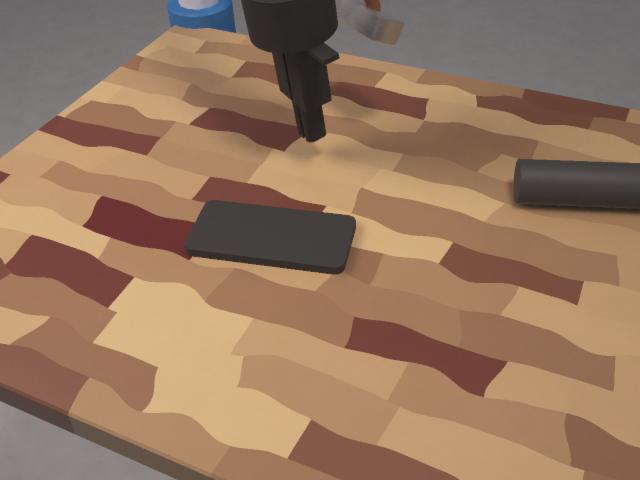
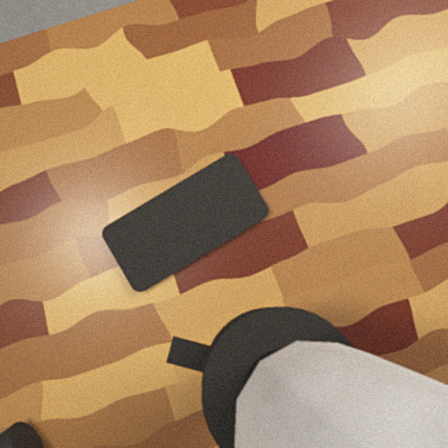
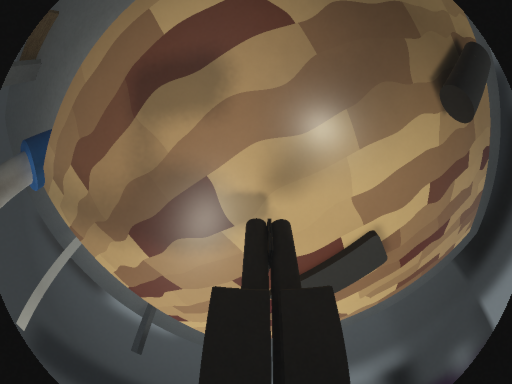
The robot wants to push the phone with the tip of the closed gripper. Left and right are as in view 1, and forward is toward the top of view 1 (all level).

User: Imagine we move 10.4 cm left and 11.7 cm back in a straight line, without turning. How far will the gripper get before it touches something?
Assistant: All the way
